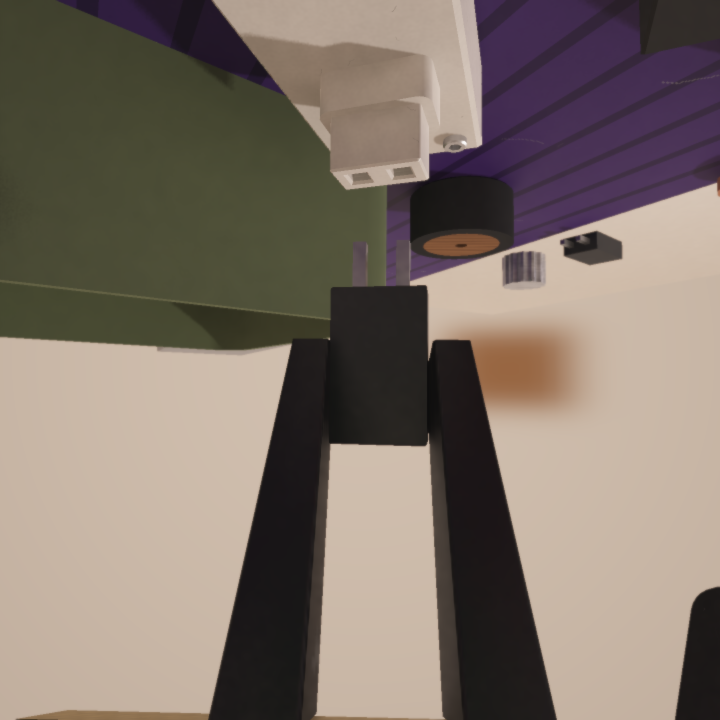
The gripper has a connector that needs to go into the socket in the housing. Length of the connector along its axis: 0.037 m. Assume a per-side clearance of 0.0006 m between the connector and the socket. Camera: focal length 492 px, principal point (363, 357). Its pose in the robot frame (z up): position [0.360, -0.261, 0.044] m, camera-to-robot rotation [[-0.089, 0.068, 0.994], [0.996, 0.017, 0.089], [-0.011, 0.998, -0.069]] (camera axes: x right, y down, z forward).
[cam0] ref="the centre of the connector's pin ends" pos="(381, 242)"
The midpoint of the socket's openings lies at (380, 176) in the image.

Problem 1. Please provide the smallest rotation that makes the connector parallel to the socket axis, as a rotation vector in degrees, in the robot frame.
[0, 0, 0]
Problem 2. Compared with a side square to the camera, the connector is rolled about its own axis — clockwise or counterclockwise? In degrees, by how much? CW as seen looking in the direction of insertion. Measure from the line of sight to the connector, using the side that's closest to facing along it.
counterclockwise, 7.1°
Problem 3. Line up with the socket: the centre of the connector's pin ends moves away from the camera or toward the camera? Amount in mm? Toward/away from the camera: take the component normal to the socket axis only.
toward, 2 mm
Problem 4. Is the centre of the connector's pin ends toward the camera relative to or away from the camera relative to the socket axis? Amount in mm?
away, 2 mm
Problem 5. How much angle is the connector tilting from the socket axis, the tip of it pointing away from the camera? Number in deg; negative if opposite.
0.0
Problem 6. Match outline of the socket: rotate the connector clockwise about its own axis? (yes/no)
no
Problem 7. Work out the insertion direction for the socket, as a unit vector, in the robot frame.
[0.00, 0.00, -1.00]
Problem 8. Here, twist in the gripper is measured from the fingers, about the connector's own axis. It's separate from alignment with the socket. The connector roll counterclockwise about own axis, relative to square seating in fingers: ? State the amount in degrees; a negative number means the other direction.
8.1
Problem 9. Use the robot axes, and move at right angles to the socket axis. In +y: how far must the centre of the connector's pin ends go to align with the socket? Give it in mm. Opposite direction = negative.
-1
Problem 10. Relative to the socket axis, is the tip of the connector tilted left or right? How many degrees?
0.0°
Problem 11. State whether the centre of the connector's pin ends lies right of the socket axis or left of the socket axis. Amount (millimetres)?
0 mm
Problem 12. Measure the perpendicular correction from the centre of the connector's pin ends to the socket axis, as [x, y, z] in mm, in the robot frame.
[-1.6, -0.6, 0.0]
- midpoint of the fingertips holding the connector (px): (380, 356)
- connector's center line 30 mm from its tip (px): (380, 405)
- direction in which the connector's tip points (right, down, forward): [0.01, -1.00, 0.07]
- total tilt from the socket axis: 0.0°
